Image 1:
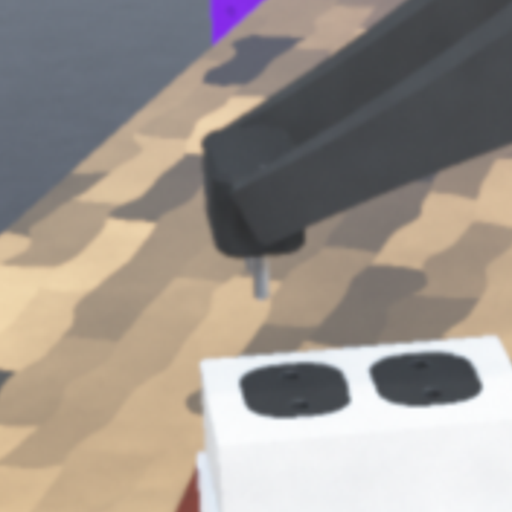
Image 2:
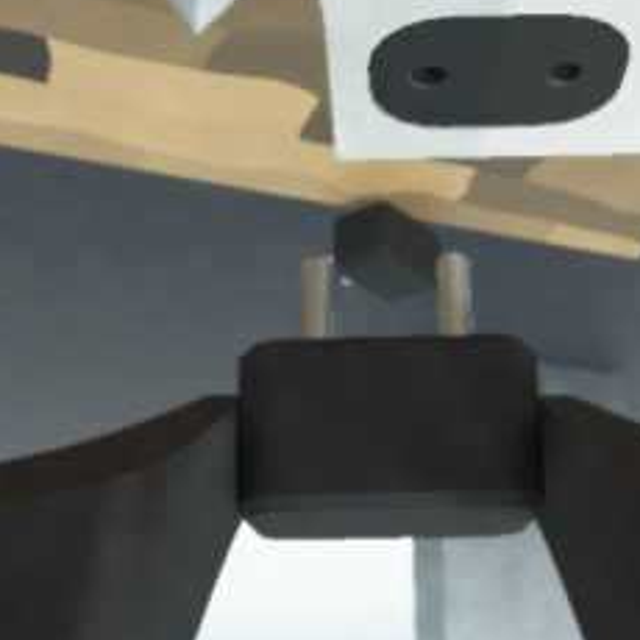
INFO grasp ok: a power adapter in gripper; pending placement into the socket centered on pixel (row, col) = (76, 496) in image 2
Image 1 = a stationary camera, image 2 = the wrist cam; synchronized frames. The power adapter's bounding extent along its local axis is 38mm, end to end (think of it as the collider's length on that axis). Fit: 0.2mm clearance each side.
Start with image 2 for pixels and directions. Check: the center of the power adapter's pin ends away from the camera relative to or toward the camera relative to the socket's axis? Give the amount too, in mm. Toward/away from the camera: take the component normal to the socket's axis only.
6.1 mm away
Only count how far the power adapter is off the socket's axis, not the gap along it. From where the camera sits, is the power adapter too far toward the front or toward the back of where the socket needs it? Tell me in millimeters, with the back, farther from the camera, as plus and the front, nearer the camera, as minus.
+6.1 mm
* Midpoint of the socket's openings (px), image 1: (295, 389)
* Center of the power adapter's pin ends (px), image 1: (257, 284)
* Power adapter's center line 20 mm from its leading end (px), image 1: (254, 213)
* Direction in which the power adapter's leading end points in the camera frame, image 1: [0.02, 0.88, 0.48]
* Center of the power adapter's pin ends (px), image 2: (384, 260)
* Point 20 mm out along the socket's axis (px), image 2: (503, 207)
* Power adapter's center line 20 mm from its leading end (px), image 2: (388, 396)
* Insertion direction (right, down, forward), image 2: [-0.02, -0.97, 0.26]
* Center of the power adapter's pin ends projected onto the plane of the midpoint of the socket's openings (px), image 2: (380, 105)
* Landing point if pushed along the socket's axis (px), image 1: (261, 366)
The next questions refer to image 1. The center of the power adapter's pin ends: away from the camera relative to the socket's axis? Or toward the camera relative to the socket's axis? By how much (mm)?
15.5 mm away
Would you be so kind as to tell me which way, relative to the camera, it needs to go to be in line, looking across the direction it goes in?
Toward the camera
